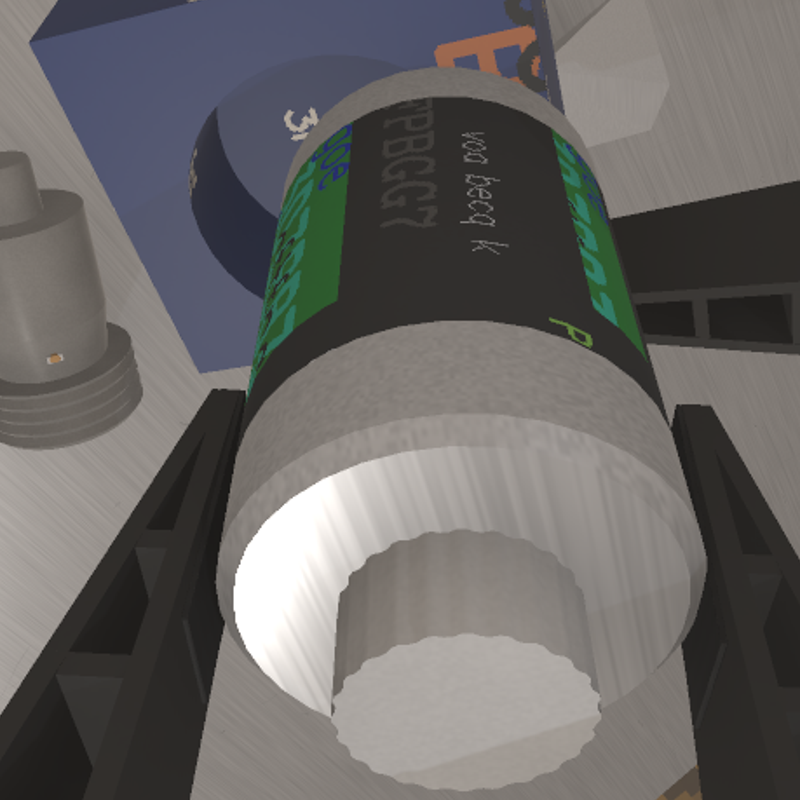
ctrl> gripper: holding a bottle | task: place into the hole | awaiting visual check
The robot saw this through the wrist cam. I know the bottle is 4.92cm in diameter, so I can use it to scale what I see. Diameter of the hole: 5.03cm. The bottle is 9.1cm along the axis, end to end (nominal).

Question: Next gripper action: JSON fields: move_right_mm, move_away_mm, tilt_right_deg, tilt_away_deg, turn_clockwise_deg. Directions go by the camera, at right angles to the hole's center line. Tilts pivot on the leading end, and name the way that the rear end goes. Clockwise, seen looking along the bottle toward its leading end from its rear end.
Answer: {"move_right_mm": -15.0, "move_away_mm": 1.9, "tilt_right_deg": -3, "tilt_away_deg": 4, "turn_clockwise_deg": 0}
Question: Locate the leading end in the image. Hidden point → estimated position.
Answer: [440, 213]
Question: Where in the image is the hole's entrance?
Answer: [346, 204]
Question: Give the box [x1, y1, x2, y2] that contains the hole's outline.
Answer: [188, 55, 504, 325]
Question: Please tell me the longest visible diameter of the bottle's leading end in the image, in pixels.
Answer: 288 px
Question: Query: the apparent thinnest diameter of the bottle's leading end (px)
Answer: 253 px
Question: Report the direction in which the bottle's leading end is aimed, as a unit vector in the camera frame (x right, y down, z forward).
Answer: [0.01, -0.64, 0.77]
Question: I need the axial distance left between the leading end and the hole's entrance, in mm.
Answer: 2.2 mm
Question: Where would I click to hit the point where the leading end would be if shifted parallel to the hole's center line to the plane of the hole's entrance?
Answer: [440, 205]
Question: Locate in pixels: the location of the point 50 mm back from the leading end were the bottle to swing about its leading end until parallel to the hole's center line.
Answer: [426, 442]
